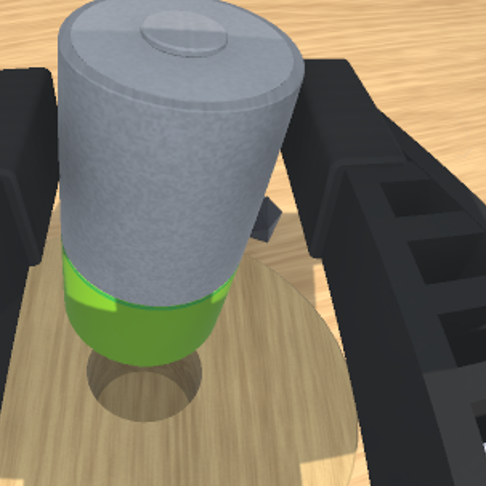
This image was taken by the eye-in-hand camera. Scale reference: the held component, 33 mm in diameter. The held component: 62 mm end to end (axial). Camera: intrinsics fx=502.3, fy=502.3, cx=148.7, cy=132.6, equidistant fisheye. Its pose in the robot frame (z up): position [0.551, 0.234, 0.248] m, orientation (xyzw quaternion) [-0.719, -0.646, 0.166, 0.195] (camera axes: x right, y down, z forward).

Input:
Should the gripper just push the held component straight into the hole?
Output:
Not yet. Swing the held component's back end 4 deg left, pivoting on its tip. Move the held component 0.10 cm right and 0.49 cm farther from the camera. Then guide it straight in.
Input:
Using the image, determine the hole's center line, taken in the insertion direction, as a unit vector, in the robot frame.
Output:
[0.39, -0.05, -0.92]
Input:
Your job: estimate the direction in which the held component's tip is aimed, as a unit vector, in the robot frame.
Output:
[0.36, -0.13, -0.92]
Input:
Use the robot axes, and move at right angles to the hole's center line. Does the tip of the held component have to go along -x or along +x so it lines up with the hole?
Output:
-x
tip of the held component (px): (142, 297)
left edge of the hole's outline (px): (86, 367)
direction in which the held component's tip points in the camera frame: [-0.10, 0.78, 0.62]
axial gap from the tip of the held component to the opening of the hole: 4.60 cm
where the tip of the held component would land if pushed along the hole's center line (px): (140, 384)
